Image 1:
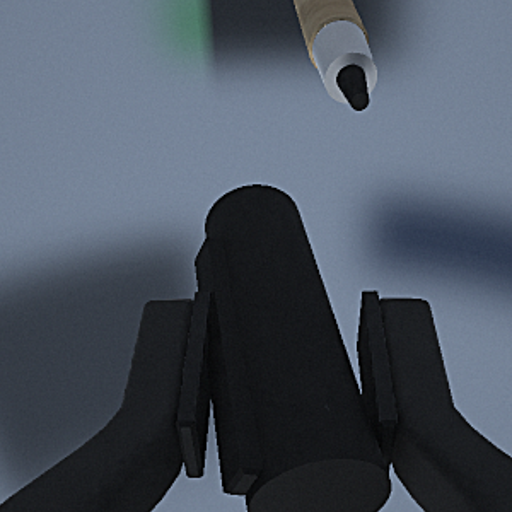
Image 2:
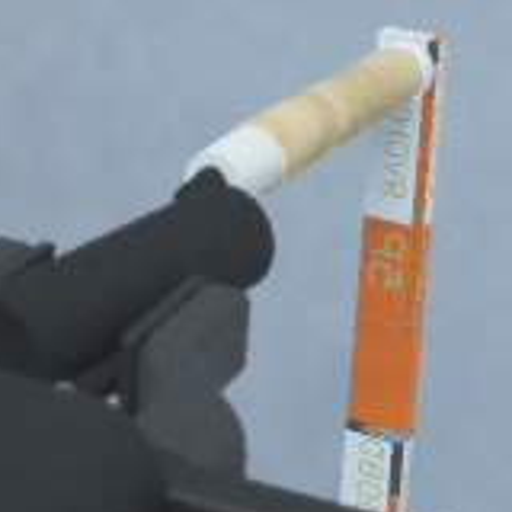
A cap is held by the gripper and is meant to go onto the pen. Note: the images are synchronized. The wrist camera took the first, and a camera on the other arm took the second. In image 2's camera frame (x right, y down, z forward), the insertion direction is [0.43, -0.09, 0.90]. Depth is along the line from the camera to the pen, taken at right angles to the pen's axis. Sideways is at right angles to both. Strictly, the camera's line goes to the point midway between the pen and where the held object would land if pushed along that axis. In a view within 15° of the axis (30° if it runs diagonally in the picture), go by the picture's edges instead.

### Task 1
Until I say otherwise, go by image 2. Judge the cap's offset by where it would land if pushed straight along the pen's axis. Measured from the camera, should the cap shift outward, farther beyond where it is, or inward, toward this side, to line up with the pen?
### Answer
Outward
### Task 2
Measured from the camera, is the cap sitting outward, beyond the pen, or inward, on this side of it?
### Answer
Inward
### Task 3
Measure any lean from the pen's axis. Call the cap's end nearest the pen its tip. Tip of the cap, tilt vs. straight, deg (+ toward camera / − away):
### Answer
4°
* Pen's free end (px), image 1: [360, 102]
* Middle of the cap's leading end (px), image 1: [252, 224]
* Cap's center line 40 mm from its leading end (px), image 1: [302, 426]
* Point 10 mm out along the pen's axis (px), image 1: [370, 128]
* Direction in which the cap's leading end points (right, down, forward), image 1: [-0.17, -0.66, 0.73]
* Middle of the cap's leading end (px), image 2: [228, 236]
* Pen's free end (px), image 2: [182, 199]
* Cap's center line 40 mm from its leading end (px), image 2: [46, 334]
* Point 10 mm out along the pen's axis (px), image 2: [151, 217]
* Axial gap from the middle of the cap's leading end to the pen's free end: 26 mm
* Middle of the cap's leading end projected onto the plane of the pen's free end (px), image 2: [306, 185]
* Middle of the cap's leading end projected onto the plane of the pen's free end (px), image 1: [245, 142]
